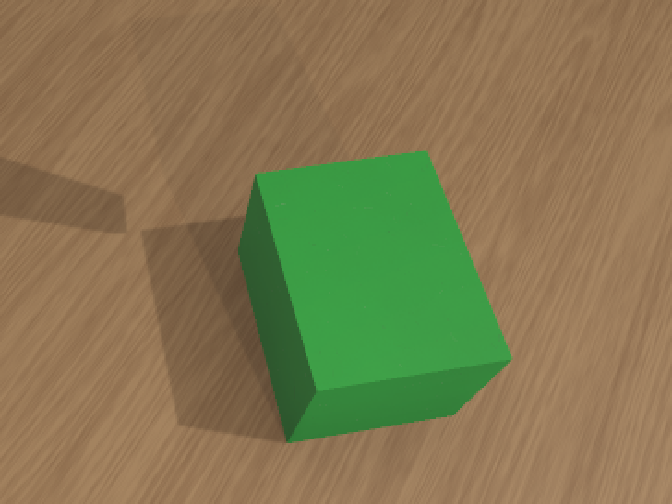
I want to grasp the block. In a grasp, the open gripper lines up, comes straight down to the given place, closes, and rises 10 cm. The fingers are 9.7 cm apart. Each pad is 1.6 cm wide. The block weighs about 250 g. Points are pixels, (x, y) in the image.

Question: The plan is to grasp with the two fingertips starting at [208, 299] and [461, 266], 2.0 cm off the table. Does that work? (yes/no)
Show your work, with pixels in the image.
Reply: Way in: clear.
The fingers overlap it by 3.7 cm from their tips.
Width at the pads: 6.2 cm
Once gripped, the pads press on it head-on.
Weight: about 250 g
Center of mass: [356, 297], 1.1 cm horizontally from the middle of where it's gripped
The pads can hold that.
Answer: yes
